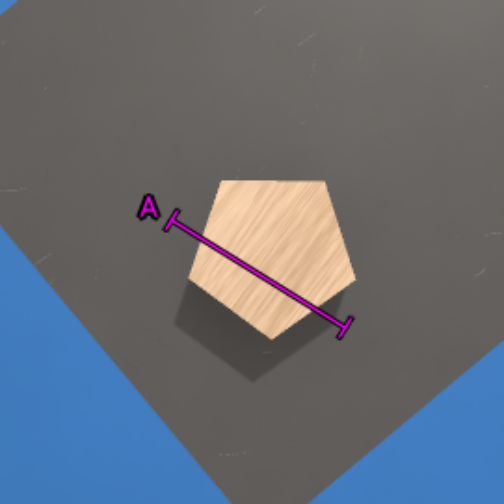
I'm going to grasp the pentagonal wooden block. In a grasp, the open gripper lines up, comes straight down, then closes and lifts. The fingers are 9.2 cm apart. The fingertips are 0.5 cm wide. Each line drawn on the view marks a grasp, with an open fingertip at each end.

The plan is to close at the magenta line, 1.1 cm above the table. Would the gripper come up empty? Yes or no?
No
